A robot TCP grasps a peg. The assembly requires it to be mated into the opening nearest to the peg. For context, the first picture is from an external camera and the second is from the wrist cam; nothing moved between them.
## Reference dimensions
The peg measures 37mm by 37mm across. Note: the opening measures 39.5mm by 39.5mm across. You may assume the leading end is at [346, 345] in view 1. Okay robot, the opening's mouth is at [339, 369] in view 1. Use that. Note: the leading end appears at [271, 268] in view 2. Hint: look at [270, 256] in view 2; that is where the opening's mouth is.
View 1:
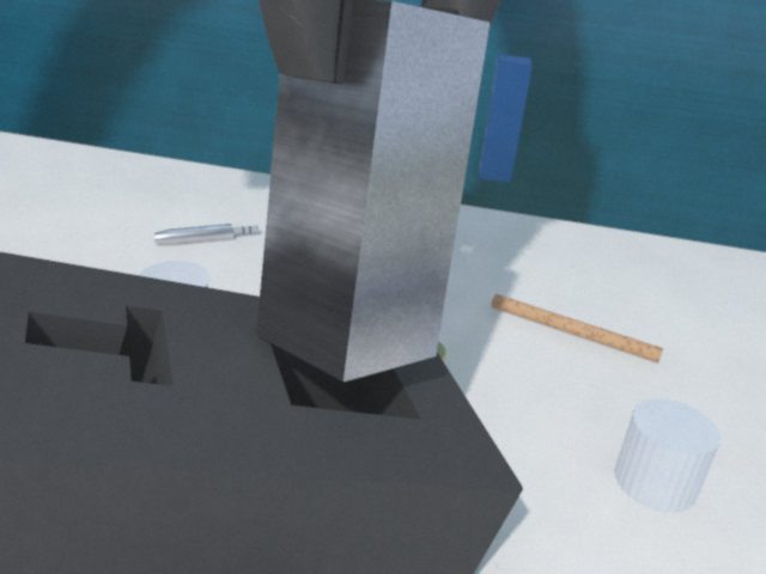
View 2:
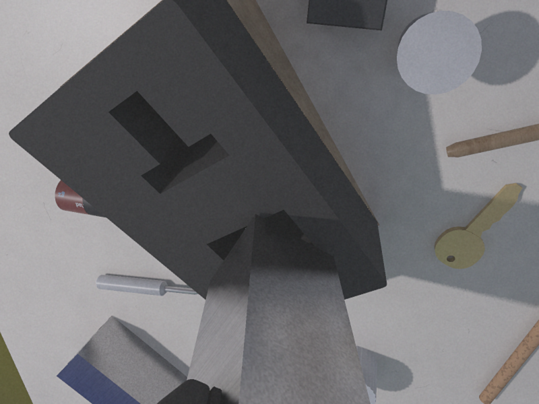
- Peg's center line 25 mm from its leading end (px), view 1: [356, 262]
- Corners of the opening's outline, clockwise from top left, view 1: [263, 322], [378, 340], [421, 419], [291, 405]
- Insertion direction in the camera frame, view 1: [-0.36, 0.85, 0.39]
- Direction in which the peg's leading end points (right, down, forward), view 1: [-0.13, 0.95, 0.27]
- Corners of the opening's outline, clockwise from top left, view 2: [206, 244], [283, 209], [333, 268], [260, 294]
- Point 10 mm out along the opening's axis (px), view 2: [268, 275]
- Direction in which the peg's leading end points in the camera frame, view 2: [0.00, -0.43, 0.90]
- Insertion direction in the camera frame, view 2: [0.09, -0.65, 0.75]
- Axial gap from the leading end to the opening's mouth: 8 mm
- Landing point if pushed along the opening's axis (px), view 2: [272, 255]
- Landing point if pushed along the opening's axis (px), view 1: [337, 366]
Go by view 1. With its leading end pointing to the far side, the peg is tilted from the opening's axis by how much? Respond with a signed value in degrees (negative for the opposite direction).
-7
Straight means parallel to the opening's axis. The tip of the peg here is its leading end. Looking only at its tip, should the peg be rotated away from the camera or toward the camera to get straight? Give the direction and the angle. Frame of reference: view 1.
Away from the camera, 7°
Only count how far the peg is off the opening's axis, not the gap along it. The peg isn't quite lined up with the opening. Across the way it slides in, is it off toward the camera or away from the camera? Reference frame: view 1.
away
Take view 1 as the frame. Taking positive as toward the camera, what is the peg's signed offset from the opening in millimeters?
-1 mm
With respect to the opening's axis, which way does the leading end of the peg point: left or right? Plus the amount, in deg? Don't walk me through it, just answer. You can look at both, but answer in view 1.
15° right
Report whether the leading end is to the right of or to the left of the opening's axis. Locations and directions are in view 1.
Left
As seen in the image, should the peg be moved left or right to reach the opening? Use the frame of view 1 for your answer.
Right
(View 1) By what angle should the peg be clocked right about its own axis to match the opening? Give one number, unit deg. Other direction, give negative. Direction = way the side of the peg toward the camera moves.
-24
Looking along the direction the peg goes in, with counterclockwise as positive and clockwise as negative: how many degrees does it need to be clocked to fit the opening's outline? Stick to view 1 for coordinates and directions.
-24°
